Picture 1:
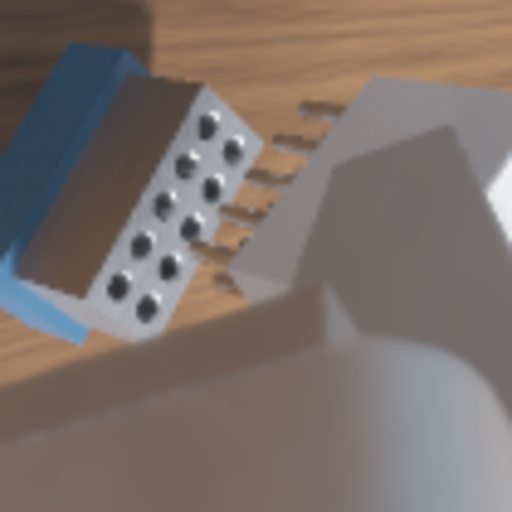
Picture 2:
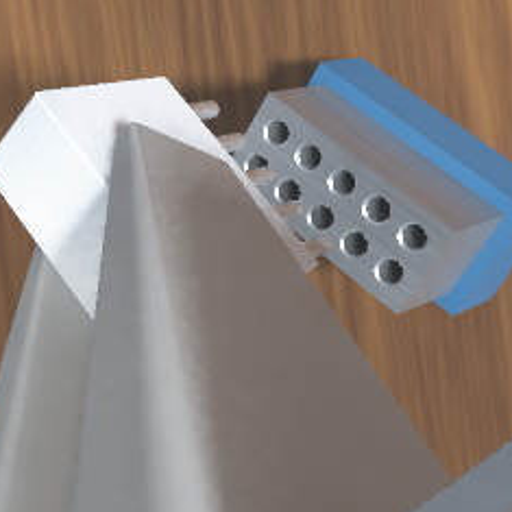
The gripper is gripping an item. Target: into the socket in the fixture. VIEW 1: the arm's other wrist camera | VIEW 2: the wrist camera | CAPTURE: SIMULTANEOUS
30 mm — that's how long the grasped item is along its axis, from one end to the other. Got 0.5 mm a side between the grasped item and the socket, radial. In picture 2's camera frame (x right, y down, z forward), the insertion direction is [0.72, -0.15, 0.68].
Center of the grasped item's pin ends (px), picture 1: (262, 193)
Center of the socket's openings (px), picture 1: (178, 217)
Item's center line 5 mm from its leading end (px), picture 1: (297, 200)
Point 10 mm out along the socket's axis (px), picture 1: (243, 233)
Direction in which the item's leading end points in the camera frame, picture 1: [-0.69, -0.17, 0.70]
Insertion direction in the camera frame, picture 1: [-0.69, -0.18, 0.70]
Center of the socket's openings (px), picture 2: (331, 200)
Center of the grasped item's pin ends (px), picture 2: (252, 190)
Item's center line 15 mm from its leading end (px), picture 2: (172, 208)
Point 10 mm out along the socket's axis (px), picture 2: (285, 213)
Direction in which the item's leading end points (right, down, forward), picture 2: [0.72, -0.15, 0.68]
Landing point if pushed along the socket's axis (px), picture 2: (299, 179)
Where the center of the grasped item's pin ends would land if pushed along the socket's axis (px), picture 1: (197, 179)
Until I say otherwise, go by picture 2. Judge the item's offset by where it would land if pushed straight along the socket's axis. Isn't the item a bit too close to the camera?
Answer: No
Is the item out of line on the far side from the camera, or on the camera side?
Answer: On the far side from the camera, 3.3 mm.
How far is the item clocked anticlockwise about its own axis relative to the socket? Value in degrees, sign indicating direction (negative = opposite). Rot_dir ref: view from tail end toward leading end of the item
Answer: -12.1
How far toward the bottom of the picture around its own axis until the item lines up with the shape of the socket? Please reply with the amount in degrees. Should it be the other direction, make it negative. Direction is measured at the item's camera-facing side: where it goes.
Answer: -12.1
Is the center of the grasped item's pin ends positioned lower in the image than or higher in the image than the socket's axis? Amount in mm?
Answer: 3.4 mm higher
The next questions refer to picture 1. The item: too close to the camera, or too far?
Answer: Too far
